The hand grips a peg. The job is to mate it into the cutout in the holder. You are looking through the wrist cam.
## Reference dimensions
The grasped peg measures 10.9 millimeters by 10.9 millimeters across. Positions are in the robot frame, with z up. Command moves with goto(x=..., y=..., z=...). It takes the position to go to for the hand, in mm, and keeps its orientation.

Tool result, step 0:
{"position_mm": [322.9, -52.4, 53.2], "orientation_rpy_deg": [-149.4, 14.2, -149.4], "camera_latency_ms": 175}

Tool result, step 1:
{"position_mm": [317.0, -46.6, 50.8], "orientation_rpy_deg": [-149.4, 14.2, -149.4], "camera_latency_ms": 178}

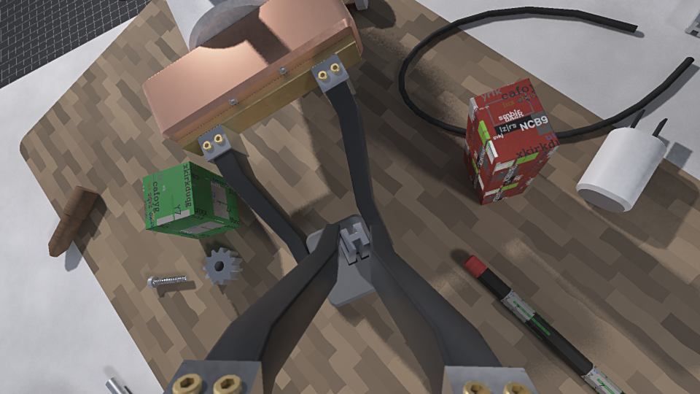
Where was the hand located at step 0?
[322.9, -52.4, 53.2]

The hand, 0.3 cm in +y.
goto(x=317.0, y=-43.6, z=50.8)
